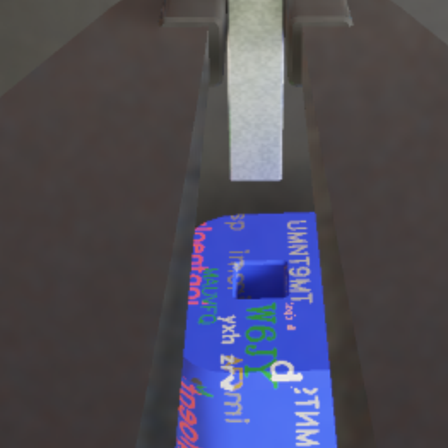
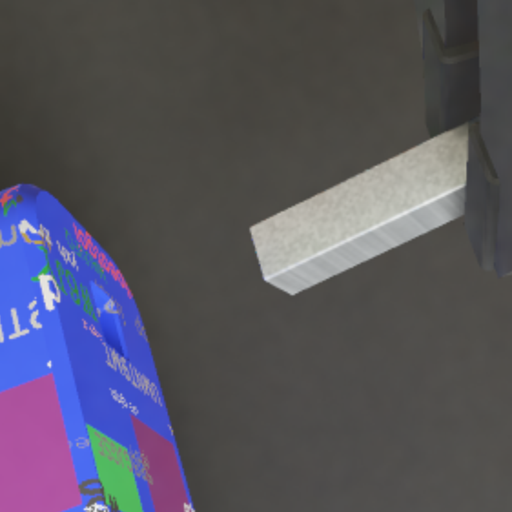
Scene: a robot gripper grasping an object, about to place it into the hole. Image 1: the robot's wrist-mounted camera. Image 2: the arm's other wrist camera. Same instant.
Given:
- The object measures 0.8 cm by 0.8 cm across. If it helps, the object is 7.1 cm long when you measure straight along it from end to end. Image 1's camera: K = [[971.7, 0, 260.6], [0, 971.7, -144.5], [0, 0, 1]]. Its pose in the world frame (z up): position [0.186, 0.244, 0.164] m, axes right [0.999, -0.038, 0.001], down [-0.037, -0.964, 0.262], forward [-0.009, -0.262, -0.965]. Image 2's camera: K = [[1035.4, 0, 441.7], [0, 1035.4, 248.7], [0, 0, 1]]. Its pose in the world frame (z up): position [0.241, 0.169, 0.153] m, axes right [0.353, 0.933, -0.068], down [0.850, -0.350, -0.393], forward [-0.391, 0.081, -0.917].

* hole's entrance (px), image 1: [260, 279]
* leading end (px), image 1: [255, 160]
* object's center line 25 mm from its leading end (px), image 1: [255, 39]
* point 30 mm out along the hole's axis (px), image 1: [253, 114]
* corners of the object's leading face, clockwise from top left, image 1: [230, 141], [280, 140], [281, 180], [229, 181]
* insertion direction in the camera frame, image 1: [0.04, 0.96, 0.26]
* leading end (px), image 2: [270, 261]
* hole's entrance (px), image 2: [110, 321]
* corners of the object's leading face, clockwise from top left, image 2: [248, 226], [277, 244], [292, 296], [263, 280]
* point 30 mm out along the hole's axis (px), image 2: [329, 239]
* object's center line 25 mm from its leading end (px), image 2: [441, 180]
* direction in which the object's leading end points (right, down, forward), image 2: [-0.89, 0.41, 0.19]
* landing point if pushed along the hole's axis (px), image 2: [110, 321]
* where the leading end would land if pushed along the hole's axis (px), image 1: [260, 279]
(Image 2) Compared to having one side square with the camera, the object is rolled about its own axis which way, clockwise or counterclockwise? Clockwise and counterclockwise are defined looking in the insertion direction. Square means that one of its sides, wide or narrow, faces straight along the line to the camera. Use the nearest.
clockwise
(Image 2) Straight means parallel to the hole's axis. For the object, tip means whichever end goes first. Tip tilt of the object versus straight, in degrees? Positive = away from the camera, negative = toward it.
+15.5°
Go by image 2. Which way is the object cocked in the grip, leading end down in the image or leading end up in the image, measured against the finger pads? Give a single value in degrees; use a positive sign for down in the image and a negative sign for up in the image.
0.0
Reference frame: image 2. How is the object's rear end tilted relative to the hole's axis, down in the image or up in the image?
up
